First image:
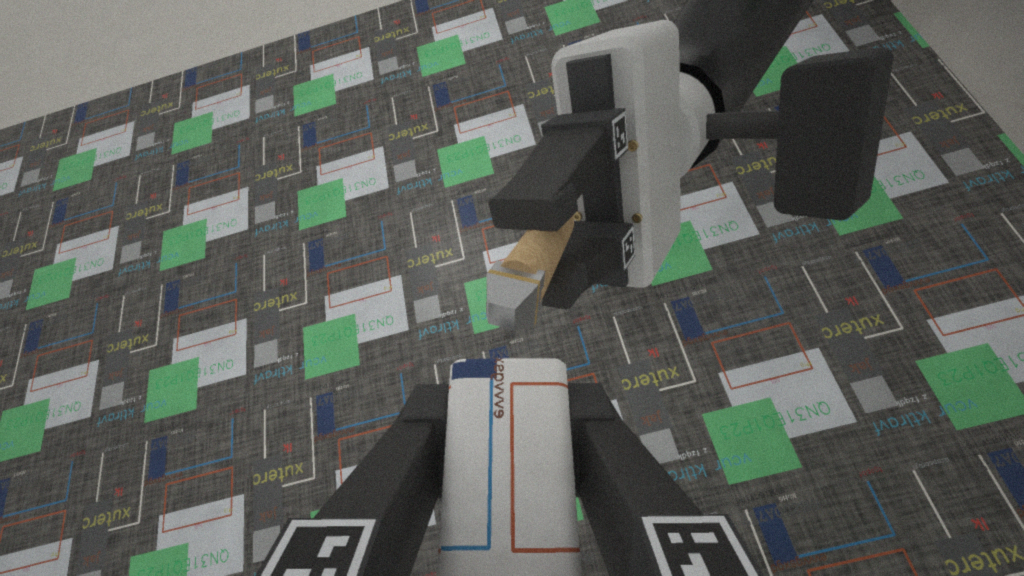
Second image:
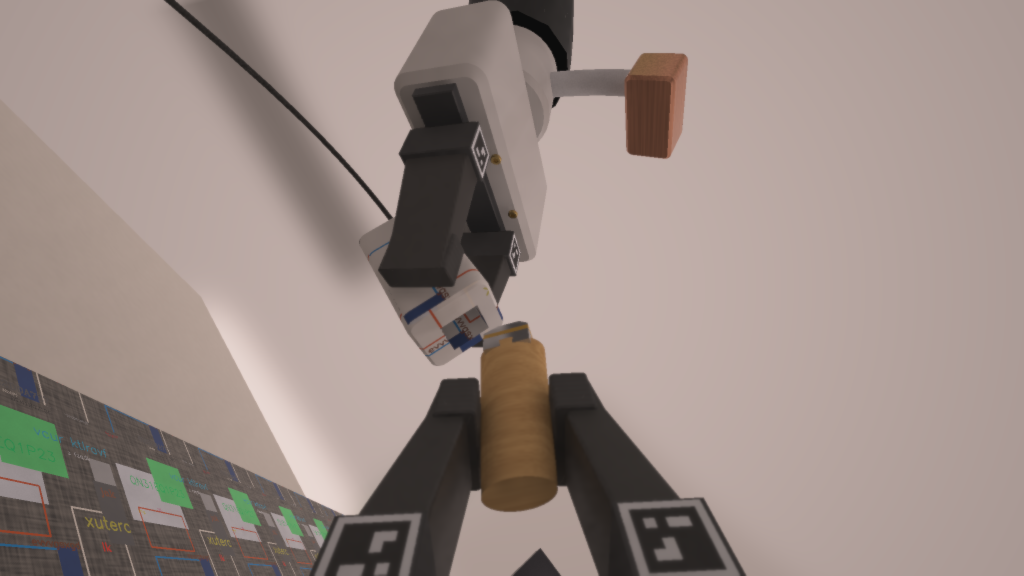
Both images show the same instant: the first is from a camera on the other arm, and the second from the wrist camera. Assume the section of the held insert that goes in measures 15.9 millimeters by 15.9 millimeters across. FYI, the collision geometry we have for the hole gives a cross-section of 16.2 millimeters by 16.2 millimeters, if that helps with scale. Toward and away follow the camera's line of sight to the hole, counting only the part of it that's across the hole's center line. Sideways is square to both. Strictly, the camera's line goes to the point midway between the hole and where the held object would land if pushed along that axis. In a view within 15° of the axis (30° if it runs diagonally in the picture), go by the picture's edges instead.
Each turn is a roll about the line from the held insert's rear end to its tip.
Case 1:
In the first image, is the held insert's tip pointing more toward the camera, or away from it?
Toward
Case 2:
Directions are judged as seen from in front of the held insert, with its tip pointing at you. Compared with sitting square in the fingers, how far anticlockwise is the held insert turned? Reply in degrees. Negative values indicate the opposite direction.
-15
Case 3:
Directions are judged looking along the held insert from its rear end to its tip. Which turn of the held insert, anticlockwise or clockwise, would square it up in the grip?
Clockwise
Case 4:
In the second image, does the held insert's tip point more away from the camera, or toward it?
Away
